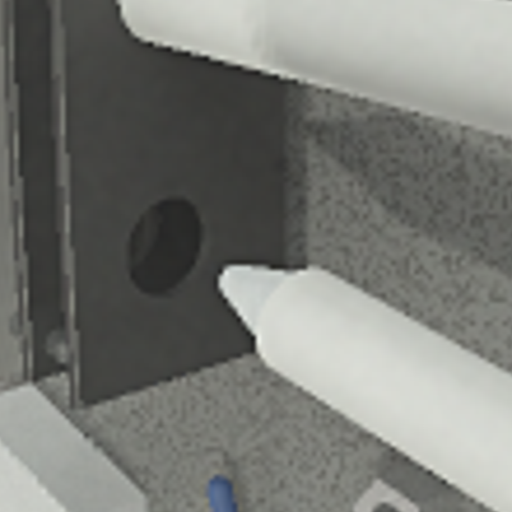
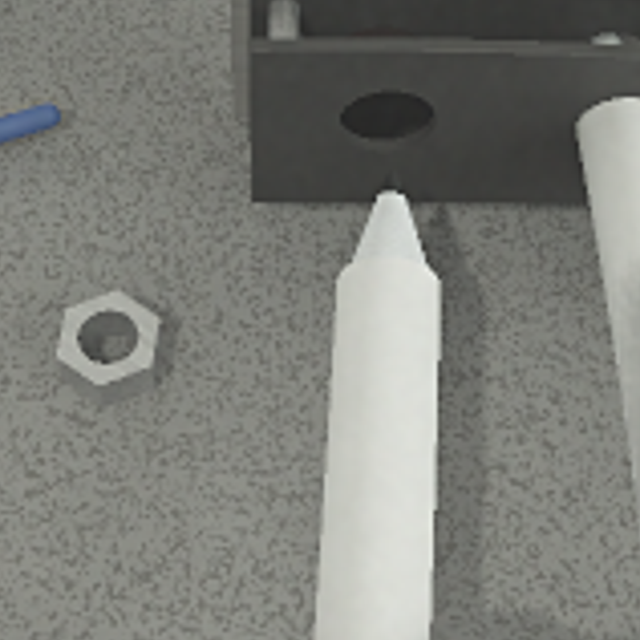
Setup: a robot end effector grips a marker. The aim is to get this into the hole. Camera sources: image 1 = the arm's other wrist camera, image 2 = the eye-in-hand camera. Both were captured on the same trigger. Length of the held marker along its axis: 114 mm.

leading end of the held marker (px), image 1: [211, 266]
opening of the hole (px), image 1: [169, 247]
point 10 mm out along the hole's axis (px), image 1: [209, 264]
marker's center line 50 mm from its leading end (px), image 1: [445, 407]
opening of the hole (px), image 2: [387, 122]
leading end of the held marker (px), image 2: [392, 174]
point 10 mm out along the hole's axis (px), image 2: [392, 171]
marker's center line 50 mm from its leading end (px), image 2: [381, 459]
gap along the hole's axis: 11 mm
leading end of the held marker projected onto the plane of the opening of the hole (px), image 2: [386, 121]
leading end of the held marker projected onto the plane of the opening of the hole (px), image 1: [169, 248]
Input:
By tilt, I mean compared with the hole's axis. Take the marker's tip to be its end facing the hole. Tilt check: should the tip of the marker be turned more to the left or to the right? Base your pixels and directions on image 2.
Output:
left
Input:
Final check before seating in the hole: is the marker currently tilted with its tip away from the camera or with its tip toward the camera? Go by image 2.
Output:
It is tilted with its tip 2° away from the camera.
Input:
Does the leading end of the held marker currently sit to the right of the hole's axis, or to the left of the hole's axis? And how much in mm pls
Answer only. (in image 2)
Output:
0 mm
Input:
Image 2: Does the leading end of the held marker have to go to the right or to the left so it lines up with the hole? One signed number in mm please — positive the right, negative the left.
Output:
0
